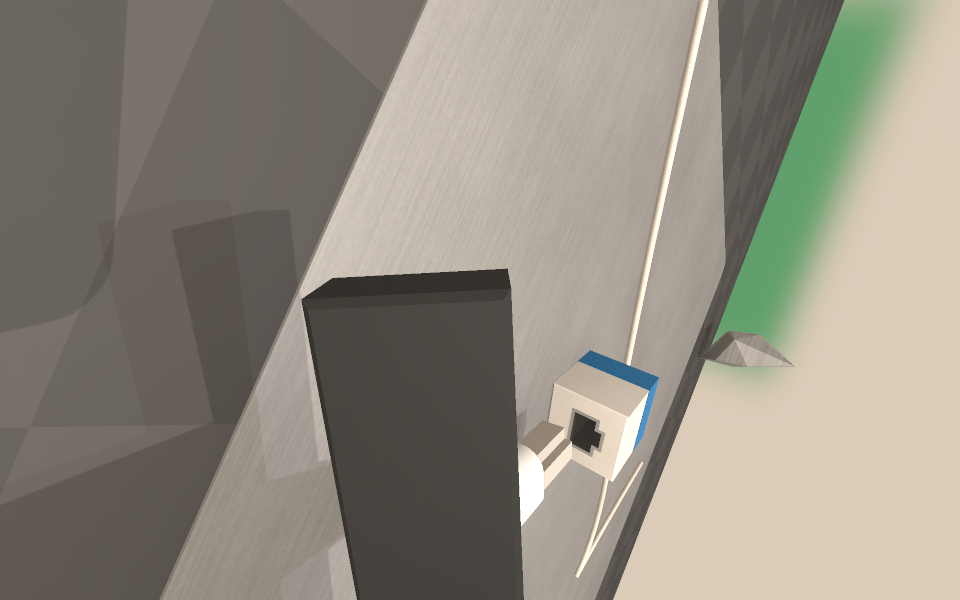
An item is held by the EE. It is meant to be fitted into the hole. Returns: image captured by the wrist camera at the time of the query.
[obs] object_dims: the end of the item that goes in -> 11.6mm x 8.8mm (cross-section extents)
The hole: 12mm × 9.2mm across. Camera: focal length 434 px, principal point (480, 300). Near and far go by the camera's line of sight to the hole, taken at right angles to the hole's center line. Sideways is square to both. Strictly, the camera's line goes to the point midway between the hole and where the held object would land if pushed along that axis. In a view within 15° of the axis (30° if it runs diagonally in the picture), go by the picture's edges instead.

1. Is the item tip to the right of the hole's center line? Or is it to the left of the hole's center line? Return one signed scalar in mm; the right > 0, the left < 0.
-4.0
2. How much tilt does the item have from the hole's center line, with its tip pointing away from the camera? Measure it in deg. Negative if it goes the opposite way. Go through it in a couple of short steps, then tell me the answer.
If it were straight, the item would be seen about 46° from end-on
It's seen about 44° from end-on
Its rear end leans 46 - 44 = 2° nearer to the camera, so its tip points further from the camera
=> 2
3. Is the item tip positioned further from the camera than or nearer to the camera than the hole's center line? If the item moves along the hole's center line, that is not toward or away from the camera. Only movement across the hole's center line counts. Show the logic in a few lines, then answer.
Tip at (554, 442), hole at (582, 432)
Gap along the axis ≈ 17.0 mm
Pushed straight in, it lands at (581, 412)
Its miss has a component of 14.6 px nearer to the camera
Scale that way ≈ 2.47 px/mm
Offset = 14.6 / 2.47 = 5.9 mm
=> nearer
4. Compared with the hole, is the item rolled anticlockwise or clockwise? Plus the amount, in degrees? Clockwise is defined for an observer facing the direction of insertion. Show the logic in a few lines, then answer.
Across its tip, its midline runs from (539, 436) to (568, 447)
Matched to the hole, that would run from (540, 434) to (568, 449)
So it's rolled about 10° anticlockwise
=> anticlockwise, 10°
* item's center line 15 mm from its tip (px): (524, 472)
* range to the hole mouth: 14.2 cm
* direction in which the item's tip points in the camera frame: [0.61, -0.26, 0.74]
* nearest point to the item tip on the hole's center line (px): (555, 464)
